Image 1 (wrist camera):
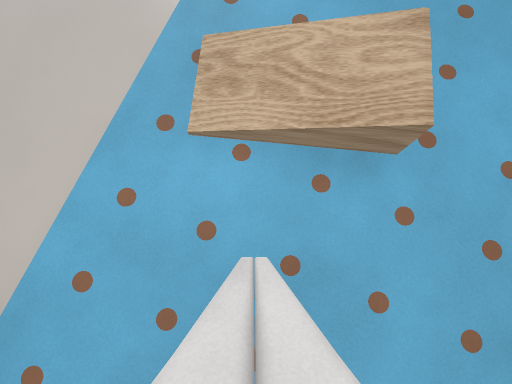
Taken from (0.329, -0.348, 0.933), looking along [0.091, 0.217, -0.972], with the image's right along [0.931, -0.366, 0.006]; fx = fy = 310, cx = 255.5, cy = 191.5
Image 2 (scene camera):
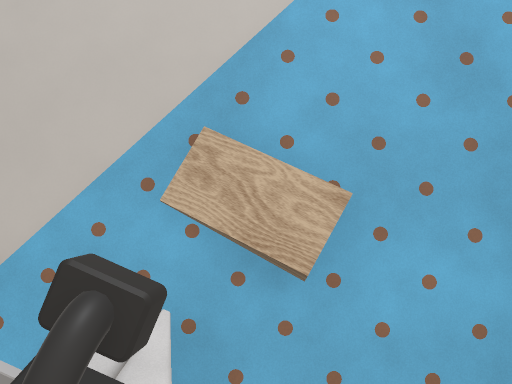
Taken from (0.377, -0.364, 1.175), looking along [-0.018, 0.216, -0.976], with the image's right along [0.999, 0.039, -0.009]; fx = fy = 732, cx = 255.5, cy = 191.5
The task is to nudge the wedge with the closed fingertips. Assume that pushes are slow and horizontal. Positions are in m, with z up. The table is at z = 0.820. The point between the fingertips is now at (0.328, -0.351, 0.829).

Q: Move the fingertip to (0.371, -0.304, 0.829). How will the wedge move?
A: It slides along with almost no turn.
